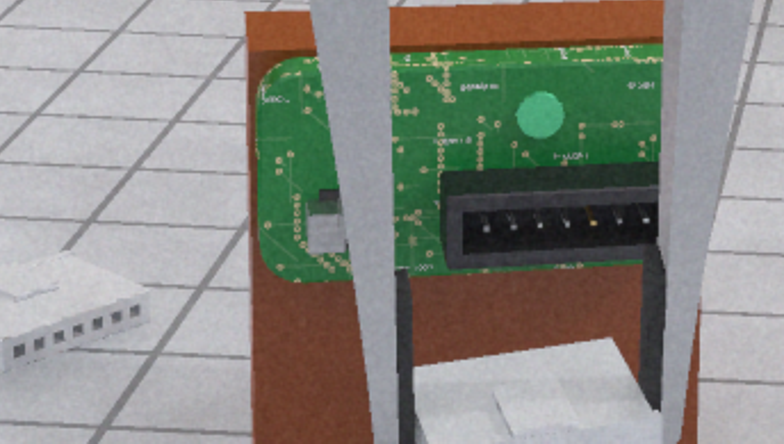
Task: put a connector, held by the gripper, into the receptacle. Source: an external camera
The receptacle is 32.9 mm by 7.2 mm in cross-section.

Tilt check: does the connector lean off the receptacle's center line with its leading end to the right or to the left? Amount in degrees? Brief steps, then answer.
Leading end at (506, 372)
20 mm back along its center line: (536, 435)
If it were straight, that would be at (522, 429)
The difference has a component of 11.7 px to the right
At about 7.05 px/mm, that's 11.7 / 7.05 = 1.7 mm
Its rear end leans asin(1.7 / 20) = 5° that way, so its leading end points to the left
Answer: 5° left
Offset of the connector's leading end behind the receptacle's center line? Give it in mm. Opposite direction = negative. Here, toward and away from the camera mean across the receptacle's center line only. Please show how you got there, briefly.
Leading end at (506, 372), receptacle at (568, 227)
Gap along the axis ≈ 21.6 mm
Pushed straight in, it lands at (491, 316)
Its miss has a component of 59.7 px away from the viewer
Scale that way ≈ 5.83 px/mm
Offset = 59.7 / 5.83 = 10.2 mm
Answer: 10.2
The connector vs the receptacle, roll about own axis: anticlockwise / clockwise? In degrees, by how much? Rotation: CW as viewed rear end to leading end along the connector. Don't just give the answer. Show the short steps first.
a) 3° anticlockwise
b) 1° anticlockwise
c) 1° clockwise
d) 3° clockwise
Across its leading end, its midline runs from (399, 388) to (611, 356)
Matched to the receptacle, that would run from (399, 384) to (611, 360)
So it's rolled about 3° anticlockwise
Answer: a
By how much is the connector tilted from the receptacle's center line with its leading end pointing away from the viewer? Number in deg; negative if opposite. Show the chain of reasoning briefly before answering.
Leading end at (506, 372)
20 mm back along its center line: (536, 435)
If it were straight, that would be at (522, 429)
The difference has a component of 10.8 px away from the viewer
At about 6.25 px/mm, that's 10.8 / 6.25 = 1.7 mm
Its rear end leans asin(1.7 / 20) = 5° that way, so its leading end points toward the viewer
Answer: -5
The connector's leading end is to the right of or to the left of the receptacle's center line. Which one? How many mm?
15.6 mm left
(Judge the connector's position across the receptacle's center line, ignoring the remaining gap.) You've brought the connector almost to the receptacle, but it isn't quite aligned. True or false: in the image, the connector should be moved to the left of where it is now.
False
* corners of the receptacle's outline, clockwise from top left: (463, 211), (672, 201), (671, 243), (463, 254)
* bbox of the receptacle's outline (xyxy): [463, 201, 672, 254]
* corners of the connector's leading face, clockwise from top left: (398, 368), (611, 336), (611, 376), (400, 408)
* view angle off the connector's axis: 30°
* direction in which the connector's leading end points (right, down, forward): [-0.35, -0.31, 0.88]
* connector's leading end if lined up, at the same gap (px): (587, 279)
